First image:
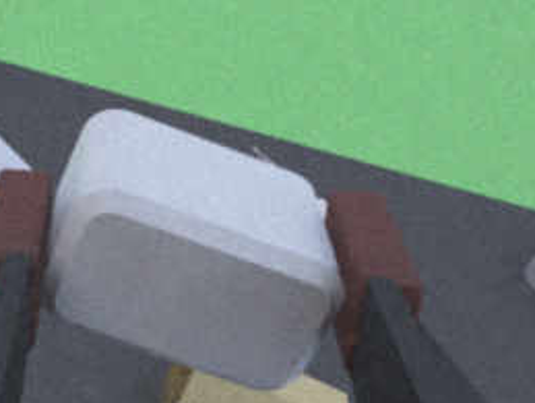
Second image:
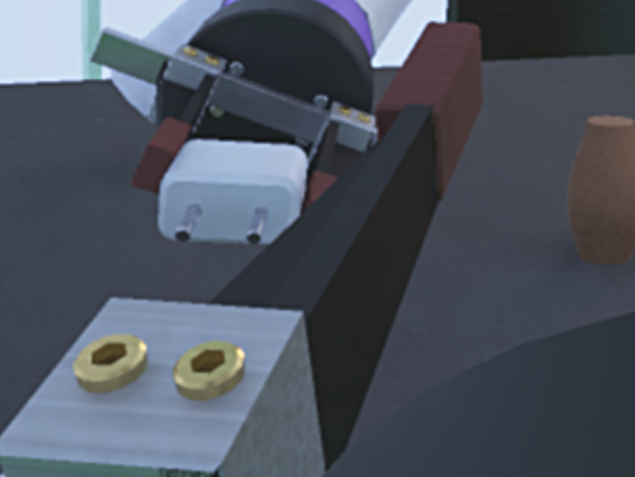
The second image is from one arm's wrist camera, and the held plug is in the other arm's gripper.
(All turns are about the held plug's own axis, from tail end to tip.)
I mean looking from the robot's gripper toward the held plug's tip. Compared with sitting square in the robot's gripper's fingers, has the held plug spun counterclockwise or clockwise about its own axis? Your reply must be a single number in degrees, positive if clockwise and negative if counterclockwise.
+18

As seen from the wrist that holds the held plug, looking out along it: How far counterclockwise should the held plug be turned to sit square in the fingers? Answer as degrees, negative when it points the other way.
+18

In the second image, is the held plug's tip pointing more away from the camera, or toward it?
Toward

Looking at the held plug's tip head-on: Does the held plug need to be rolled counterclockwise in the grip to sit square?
No

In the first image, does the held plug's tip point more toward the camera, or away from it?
Away
